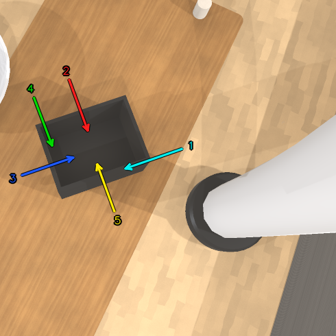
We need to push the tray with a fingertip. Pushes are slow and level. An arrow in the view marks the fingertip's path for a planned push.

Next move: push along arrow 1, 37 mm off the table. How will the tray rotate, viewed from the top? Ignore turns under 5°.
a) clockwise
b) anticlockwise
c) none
a

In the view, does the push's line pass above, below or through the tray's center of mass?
Below it
